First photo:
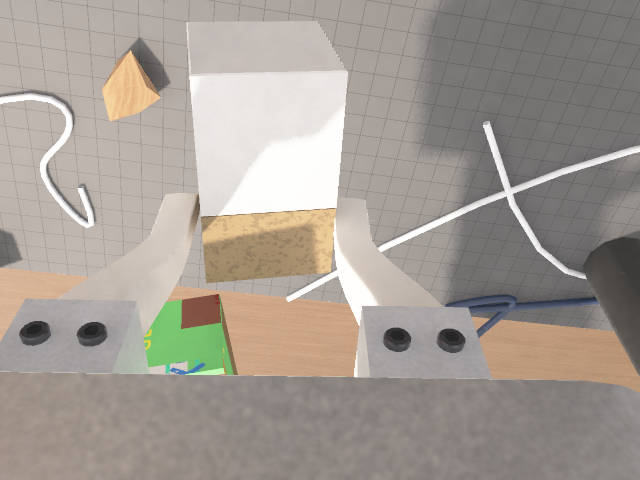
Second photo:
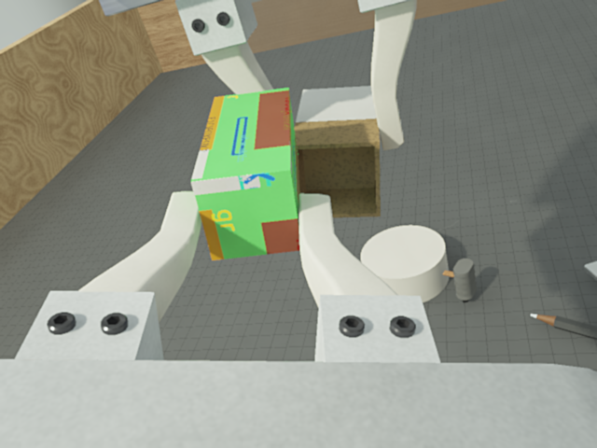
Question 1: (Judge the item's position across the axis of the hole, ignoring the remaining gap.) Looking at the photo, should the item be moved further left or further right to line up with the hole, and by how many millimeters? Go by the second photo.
Further right, 28.6 mm
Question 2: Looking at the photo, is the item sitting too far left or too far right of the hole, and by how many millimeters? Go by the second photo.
Too far left, 28.6 mm
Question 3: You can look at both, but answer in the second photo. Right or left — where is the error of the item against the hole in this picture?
Left
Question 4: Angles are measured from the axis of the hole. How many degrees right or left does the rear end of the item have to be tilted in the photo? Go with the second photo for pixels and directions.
6° left.
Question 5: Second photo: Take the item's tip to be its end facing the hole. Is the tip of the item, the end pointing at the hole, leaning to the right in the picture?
No
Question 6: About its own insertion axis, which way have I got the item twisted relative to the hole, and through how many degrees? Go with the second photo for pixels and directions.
Counterclockwise, through 2 degrees.
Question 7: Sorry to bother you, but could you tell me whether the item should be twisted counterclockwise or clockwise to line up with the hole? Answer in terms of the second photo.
Clockwise
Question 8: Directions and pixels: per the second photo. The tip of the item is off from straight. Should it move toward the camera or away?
toward
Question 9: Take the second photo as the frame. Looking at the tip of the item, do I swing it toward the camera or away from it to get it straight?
Toward
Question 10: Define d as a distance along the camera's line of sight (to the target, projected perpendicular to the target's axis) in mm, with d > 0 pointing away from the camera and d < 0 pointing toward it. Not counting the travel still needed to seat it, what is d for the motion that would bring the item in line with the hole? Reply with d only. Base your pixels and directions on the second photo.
17.3
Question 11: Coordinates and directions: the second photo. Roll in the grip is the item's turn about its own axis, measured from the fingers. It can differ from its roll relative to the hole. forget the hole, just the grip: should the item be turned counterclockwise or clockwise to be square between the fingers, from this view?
clockwise
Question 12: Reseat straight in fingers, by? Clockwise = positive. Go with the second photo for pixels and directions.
+9°
